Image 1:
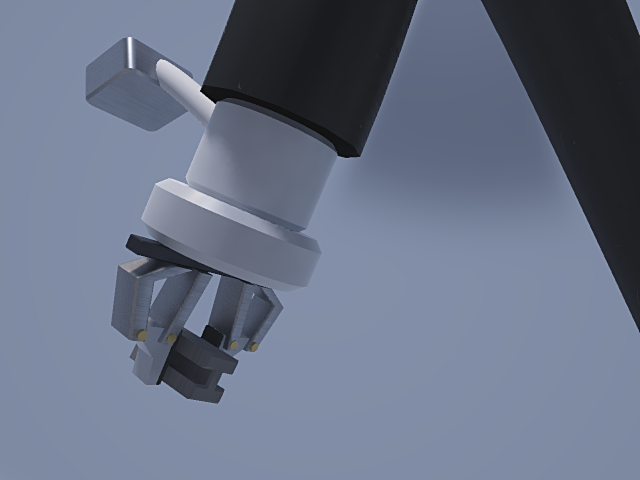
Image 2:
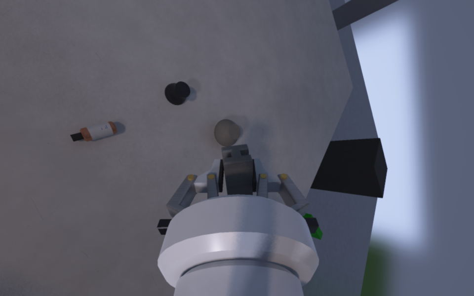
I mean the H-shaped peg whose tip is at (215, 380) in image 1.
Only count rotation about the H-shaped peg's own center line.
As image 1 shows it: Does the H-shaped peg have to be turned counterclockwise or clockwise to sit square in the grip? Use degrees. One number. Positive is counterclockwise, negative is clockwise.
8
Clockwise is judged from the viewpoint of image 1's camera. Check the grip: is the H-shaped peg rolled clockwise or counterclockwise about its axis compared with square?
clockwise
